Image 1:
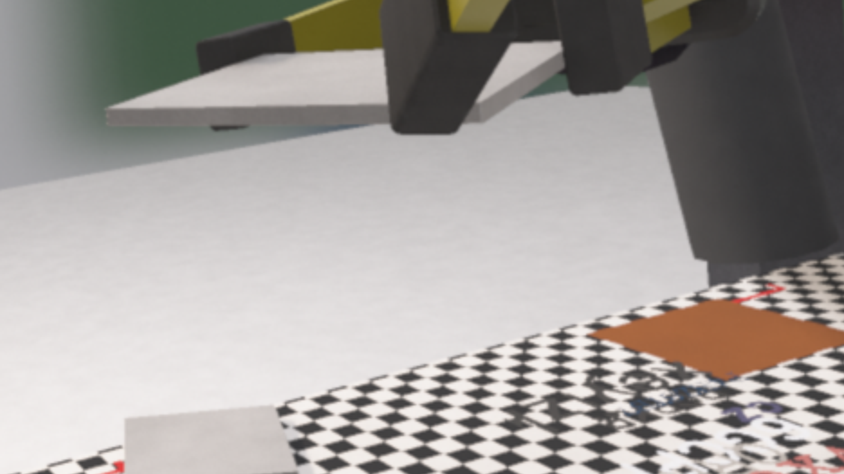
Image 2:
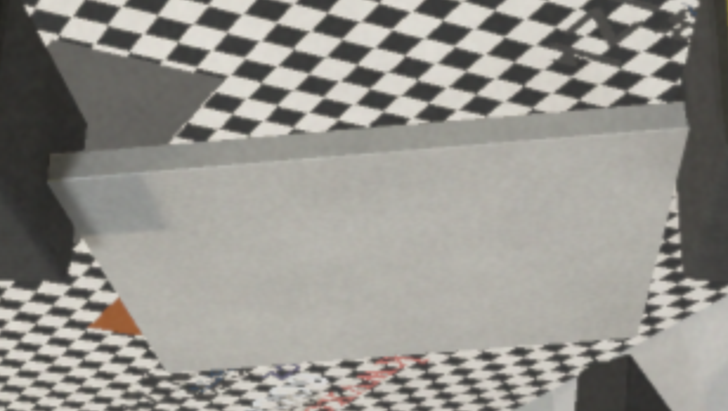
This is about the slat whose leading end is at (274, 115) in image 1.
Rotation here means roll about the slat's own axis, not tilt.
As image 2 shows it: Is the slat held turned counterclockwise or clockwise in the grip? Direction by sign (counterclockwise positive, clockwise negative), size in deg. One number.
5
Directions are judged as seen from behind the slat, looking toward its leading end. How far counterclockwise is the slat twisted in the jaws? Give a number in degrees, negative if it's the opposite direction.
5
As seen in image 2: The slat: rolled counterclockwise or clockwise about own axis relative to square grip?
counterclockwise
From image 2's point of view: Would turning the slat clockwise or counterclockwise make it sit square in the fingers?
clockwise
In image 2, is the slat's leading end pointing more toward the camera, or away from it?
away
